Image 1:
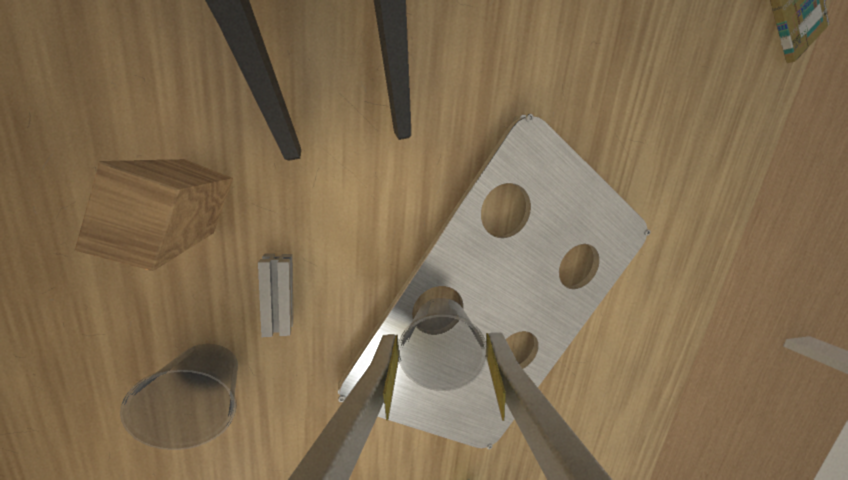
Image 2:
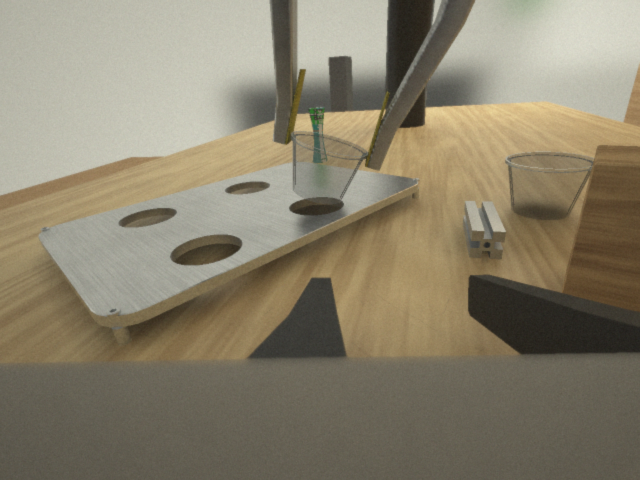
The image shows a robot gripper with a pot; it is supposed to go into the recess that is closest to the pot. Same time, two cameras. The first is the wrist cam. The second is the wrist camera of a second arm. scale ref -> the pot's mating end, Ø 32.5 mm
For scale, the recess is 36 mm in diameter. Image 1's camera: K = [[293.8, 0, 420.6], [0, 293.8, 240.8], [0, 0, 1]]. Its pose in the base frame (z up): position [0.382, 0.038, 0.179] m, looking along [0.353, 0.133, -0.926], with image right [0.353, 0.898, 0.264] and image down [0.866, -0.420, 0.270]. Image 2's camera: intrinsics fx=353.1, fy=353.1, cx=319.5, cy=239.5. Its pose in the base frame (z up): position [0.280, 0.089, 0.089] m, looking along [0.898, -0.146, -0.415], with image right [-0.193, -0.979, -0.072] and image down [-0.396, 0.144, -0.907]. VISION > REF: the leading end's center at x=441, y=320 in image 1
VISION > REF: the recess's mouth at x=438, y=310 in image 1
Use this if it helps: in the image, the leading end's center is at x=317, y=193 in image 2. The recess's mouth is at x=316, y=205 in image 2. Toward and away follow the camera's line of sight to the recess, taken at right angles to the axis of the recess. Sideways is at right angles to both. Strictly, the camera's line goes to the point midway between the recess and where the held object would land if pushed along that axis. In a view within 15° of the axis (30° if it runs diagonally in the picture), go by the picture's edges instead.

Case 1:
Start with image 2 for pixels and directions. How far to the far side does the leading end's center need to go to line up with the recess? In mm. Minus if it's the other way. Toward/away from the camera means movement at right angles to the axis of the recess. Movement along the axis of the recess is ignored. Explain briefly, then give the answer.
Image 2: leading end at x=317, y=193, recess at x=316, y=205
Image 1: leading end at x=441, y=320, recess at x=438, y=310
Let g be the gap along the axis, d the offset away from image 2's camera, and s the offset to the right in image 2
s ≈ 1.1 mm
In image 2 it looks 7.8 mm out along the axis: 0.95 g + 0.32 d = 7.8
In image 1 it looks 6.1 mm out along the axis: 0.57 g + 0.78 d - 0.25 s = 6.1
Solving: g = 7.2 mm, d = 2.9 mm
=> -2.9
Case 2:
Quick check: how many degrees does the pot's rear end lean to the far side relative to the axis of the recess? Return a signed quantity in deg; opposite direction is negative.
-4
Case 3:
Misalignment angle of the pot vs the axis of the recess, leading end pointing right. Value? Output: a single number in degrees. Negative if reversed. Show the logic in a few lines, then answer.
Leading end at x=317, y=193
30 mm back along its center line: x=328, y=148
If it were straight, that would be at x=313, y=146
The difference has a component of 14.8 px right
At about 1.63 px/mm, that's 14.8 / 1.63 = 9.1 mm
Its rear end leans asin(9.1 / 30) = 18° that way, so its leading end points left
=> -18
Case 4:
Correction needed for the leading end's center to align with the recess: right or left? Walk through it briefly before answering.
Leading end at x=317, y=193, recess at x=316, y=205
Gap along the axis ≈ 7.2 mm
Pushed straight in, it lands at x=318, y=204
Its miss has a component of 1.7 px right
Scale that way ≈ 1.53 px/mm
Offset = 1.7 / 1.53 = 1.1 mm
=> Left
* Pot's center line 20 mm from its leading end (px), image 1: x=441, y=339
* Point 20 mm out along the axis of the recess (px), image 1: x=449, y=327
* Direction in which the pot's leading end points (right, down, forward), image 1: [0.05, -0.29, 0.96]
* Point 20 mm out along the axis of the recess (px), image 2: x=314, y=175
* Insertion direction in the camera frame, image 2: [0.07, 0.91, 0.42]
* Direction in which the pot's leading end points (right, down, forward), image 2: [-0.24, 0.86, 0.45]
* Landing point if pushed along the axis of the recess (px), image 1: x=437, y=315
